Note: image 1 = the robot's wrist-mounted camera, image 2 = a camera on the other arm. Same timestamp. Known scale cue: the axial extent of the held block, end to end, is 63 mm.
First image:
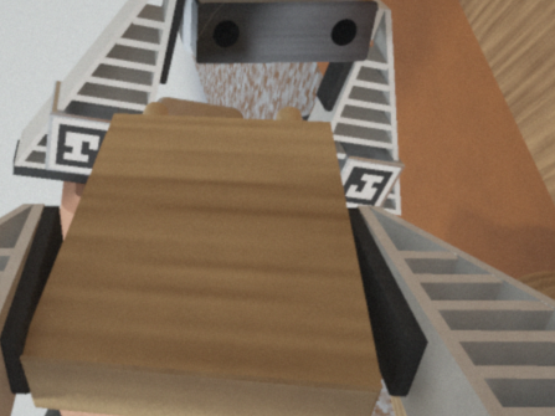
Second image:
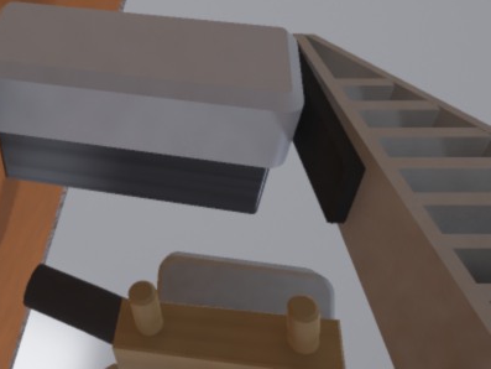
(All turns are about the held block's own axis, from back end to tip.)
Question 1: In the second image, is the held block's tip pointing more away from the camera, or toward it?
toward
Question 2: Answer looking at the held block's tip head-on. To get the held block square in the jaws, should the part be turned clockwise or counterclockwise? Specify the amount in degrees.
1.8° counterclockwise
